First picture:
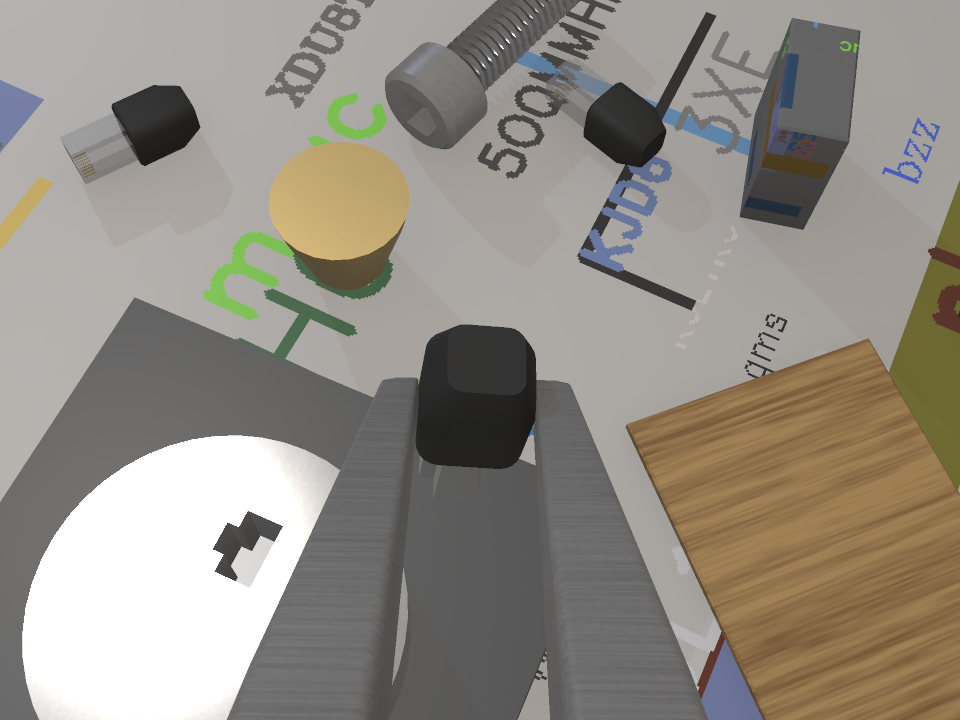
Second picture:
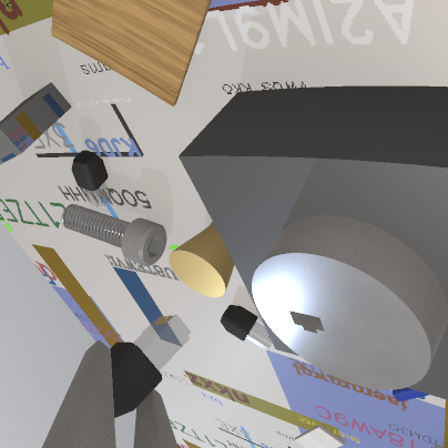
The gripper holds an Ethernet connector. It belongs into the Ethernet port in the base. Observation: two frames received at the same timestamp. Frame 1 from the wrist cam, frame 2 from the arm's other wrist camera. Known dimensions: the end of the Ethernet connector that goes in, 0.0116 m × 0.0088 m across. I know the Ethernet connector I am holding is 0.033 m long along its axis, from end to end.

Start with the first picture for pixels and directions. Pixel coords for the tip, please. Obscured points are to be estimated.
(456, 464)
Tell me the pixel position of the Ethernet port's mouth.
(248, 548)
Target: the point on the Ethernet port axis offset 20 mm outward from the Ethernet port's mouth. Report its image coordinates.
(228, 512)
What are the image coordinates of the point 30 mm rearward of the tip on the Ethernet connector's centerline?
(483, 370)
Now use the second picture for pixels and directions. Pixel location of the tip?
(174, 323)
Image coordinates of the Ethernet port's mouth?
(306, 320)
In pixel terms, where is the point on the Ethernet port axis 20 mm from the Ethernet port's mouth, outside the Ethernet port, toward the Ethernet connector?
(278, 367)
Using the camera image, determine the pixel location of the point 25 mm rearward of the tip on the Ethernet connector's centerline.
(115, 385)
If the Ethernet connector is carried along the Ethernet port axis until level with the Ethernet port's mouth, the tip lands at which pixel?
(232, 245)
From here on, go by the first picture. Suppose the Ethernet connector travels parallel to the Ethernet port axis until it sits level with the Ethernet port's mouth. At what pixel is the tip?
(454, 530)
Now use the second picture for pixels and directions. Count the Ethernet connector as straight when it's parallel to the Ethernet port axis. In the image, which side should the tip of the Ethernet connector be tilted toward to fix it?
Left
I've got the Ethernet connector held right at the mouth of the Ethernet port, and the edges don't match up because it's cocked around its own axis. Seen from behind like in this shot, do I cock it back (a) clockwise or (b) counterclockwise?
a
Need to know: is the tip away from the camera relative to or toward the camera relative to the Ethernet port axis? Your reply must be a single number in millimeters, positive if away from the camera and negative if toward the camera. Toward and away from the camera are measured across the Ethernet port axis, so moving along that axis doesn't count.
-13.0
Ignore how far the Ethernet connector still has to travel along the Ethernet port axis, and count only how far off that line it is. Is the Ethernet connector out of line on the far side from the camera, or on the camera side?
On the camera side, 13.0 mm.
